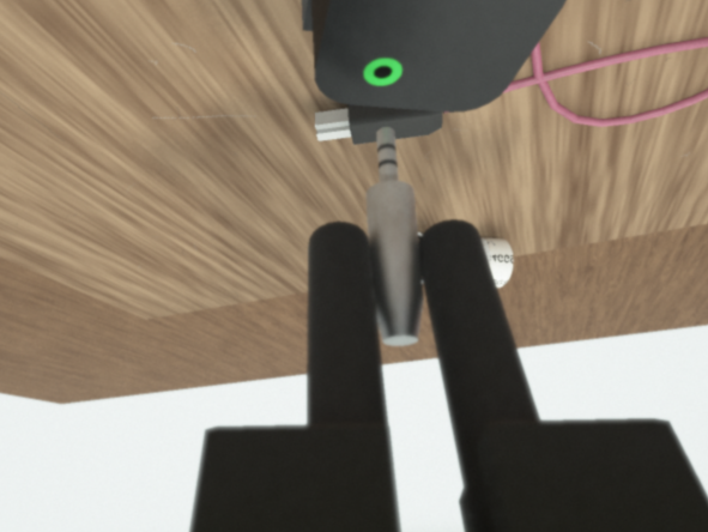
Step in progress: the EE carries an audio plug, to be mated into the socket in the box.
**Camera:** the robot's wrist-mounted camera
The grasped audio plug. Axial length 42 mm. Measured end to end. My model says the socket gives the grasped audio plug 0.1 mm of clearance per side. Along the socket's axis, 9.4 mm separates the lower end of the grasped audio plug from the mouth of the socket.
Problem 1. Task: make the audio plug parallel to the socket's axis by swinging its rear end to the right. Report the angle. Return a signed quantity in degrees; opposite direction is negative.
1

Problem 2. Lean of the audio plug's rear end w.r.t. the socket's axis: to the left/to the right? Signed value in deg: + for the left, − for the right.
1

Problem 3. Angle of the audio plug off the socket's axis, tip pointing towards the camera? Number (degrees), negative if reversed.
-2

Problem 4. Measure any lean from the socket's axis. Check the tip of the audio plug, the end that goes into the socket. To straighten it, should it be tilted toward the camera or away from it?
Toward the camera

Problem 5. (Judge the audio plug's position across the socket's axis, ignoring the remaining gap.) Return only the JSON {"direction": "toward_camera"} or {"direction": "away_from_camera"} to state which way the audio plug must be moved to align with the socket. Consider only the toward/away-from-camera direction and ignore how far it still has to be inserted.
{"direction": "toward_camera"}

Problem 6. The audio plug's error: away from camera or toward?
Away from the camera.

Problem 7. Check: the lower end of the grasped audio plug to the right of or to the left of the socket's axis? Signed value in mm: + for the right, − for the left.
-1

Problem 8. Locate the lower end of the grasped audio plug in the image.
(385, 130)

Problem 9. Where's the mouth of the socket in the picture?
(382, 72)

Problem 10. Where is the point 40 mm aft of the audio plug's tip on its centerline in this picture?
(399, 328)

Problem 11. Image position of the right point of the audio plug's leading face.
(391, 130)

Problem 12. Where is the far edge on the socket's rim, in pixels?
(383, 78)

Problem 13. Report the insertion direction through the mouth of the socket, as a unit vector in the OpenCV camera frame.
[-0.04, -0.93, 0.37]

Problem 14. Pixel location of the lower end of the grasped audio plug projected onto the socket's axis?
(387, 112)

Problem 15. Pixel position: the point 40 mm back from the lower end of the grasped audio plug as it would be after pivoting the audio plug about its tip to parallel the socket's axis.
(405, 330)

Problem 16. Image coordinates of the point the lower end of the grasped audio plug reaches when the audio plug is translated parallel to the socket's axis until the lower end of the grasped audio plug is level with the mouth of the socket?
(381, 91)
